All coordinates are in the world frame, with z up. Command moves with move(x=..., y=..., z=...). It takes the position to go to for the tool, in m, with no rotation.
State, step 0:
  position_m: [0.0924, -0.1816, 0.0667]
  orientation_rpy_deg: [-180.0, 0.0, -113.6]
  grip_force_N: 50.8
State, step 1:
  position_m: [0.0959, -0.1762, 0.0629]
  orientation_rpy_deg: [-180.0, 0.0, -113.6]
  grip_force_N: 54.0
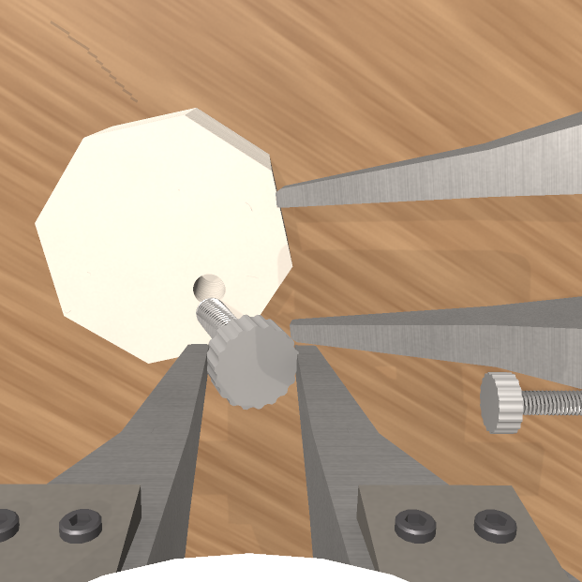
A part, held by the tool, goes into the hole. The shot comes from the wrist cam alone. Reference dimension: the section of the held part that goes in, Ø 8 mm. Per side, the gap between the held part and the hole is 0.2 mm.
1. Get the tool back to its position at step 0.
move(x=0.0924, y=-0.1816, z=0.0667)

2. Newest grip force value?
54.0 N
